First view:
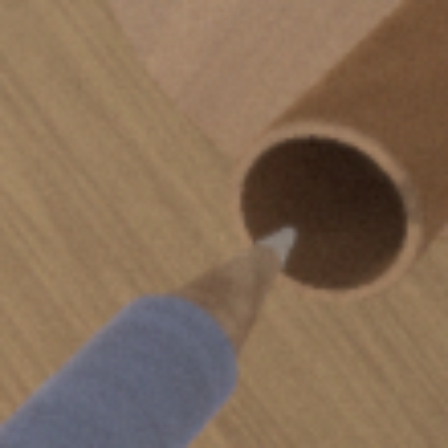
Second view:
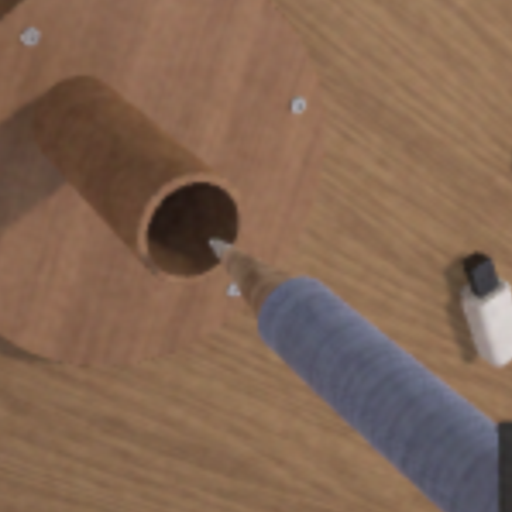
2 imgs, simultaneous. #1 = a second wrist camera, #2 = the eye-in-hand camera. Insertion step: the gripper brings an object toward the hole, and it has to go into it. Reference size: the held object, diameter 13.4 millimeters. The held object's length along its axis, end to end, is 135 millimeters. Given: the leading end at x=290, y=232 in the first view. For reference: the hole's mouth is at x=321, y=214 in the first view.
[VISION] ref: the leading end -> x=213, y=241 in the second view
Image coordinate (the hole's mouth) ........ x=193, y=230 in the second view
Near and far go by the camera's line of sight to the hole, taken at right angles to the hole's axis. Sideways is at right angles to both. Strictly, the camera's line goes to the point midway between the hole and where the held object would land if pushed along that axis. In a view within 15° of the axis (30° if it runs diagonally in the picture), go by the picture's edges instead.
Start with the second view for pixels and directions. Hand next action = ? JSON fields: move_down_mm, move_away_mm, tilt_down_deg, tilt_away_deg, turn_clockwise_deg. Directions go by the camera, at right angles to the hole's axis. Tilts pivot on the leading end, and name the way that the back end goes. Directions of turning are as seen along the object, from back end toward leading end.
{"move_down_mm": 1.0, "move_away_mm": -0.7, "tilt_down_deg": 0, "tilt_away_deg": 0, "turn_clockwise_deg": 0}
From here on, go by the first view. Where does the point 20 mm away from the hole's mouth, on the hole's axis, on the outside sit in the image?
x=252, y=288
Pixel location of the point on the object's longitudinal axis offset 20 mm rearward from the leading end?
x=216, y=309
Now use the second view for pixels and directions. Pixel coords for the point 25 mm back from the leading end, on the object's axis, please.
x=277, y=299
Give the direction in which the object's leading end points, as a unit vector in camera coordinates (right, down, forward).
[-0.59, -0.36, 0.72]
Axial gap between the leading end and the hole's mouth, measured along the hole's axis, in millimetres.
6 mm
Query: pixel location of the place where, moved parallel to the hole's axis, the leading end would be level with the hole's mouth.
x=199, y=228
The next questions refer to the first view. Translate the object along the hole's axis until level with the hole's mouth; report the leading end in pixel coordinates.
x=310, y=210
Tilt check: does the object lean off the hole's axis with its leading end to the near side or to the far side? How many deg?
0°
